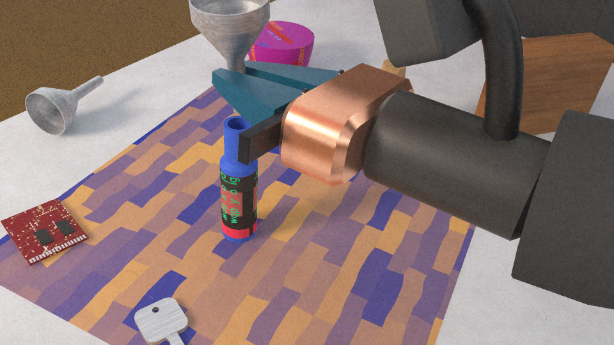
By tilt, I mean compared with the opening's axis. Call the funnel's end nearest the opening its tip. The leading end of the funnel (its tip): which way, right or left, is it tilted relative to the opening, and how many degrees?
Right, 4°

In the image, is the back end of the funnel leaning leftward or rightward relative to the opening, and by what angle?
Leftward, 4°

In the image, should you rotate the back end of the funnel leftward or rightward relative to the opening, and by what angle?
Rightward, 4°

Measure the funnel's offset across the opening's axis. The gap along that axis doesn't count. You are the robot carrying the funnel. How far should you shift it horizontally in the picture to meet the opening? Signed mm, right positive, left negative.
-1 mm

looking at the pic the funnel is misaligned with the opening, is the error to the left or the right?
to the right

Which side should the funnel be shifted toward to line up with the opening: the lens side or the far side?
the far side

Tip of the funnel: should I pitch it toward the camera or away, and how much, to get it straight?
Toward, 4°

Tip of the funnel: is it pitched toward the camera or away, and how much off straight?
Away, 4°

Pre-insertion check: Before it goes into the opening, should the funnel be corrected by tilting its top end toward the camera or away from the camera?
Its top end should be tilted 4° away from the camera.
